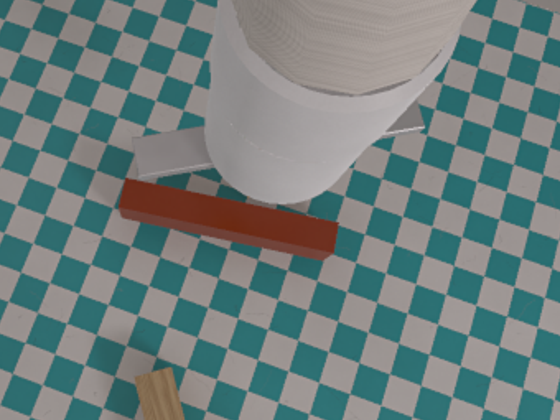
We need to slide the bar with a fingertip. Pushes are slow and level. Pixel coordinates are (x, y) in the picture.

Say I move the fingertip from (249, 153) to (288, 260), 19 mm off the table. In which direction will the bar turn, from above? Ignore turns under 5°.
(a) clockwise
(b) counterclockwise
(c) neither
a
